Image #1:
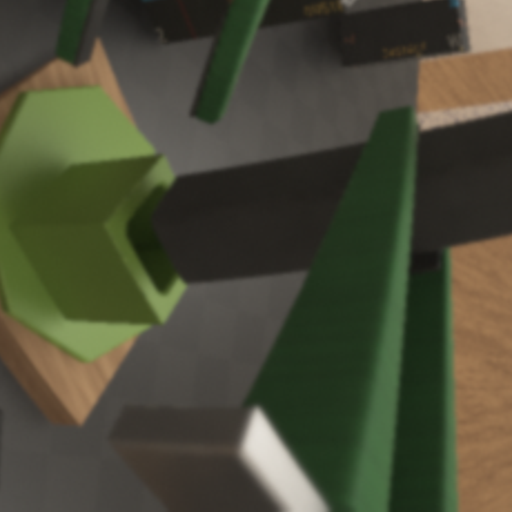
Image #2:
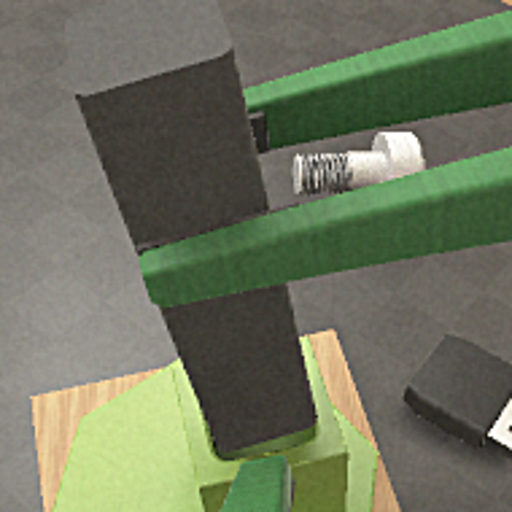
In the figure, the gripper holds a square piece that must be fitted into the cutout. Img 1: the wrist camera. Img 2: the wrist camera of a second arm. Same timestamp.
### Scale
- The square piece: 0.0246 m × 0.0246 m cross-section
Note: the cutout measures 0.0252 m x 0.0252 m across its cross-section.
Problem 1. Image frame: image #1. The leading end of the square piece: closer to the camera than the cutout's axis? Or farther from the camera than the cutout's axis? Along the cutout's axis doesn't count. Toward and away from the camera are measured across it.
closer

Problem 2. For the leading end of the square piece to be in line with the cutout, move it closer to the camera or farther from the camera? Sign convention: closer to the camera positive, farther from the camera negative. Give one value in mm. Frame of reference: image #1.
-1.8

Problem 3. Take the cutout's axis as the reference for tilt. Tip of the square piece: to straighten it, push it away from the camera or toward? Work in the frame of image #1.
Away

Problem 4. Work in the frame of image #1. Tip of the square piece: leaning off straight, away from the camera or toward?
Toward

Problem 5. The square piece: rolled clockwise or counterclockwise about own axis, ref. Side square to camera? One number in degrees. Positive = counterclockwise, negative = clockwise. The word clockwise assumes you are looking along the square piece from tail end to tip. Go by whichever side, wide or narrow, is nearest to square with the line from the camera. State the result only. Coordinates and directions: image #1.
32.6
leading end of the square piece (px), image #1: [181, 229]
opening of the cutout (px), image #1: [162, 237]
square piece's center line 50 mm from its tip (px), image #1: [347, 204]
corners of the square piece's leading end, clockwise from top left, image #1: [179, 171], [210, 237], [185, 289], [149, 219]
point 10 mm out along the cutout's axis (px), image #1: [190, 236]
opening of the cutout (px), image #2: [256, 407]
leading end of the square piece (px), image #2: [257, 398]
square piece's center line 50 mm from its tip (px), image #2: [213, 261]
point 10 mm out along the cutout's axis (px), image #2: [253, 385]
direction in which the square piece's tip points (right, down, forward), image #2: [0.14, 0.62, 0.77]
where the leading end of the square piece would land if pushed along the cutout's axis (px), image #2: [259, 416]
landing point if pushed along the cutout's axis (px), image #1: [158, 230]
